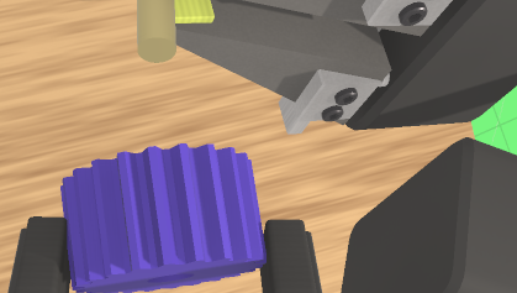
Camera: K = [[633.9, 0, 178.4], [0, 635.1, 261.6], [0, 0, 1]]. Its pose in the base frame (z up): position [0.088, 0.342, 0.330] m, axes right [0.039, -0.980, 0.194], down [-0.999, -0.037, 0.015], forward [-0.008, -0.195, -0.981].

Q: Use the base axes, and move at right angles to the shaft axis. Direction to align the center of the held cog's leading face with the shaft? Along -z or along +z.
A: -z

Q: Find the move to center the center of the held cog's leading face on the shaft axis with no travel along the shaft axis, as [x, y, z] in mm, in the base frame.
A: [-0.9, -1.1, -2.5]

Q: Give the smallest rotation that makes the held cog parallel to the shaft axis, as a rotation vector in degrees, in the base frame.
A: [-3, 10, -8]

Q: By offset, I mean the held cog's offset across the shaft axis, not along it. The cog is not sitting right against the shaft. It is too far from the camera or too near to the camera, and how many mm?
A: Too near to the camera, by 3 mm.

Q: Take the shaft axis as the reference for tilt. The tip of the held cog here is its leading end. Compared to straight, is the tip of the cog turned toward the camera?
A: Yes

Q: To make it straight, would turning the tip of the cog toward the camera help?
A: No

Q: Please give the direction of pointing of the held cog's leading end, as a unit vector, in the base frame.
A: [0.97, 0.14, -0.18]
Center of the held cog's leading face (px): (156, 177)
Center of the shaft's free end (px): (156, 50)
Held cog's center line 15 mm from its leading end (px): (167, 253)
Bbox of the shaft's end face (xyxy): [137, 37, 176, 62]
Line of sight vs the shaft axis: 52°
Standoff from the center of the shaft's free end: 32 mm
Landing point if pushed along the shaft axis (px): (153, 41)
